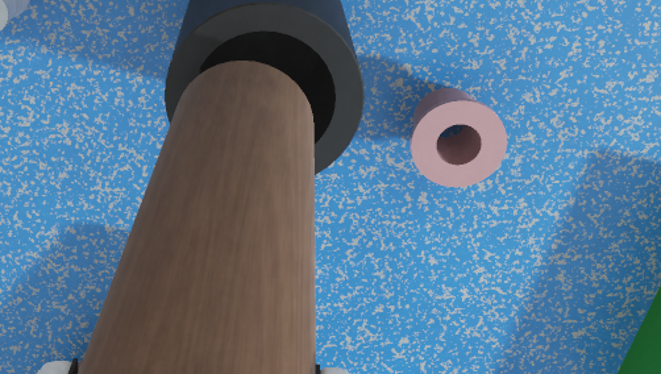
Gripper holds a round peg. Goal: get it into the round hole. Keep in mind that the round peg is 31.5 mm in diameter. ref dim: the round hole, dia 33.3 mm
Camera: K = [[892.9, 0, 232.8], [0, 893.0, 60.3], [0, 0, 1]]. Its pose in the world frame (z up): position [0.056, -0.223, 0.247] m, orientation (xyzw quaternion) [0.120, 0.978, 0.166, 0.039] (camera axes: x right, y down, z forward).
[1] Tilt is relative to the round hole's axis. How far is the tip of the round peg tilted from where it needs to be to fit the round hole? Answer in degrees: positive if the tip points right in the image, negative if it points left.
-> +3°
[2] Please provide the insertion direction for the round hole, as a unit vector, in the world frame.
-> [0.00, 0.00, -1.00]
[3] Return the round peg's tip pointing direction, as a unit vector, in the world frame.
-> [-0.04, 0.01, -1.00]
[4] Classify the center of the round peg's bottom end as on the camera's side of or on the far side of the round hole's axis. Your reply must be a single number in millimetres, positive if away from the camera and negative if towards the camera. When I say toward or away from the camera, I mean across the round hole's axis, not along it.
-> 3.7
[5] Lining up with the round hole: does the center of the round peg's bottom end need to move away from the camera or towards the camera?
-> Towards
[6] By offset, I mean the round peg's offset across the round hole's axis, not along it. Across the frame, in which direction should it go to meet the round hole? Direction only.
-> right
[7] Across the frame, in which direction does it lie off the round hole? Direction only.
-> left
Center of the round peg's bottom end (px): (244, 126)
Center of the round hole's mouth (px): (264, 99)
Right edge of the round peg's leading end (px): (313, 130)
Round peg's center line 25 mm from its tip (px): (235, 176)
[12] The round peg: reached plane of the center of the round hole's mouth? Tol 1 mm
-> No
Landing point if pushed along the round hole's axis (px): (244, 113)
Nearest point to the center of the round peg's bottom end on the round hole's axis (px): (263, 111)
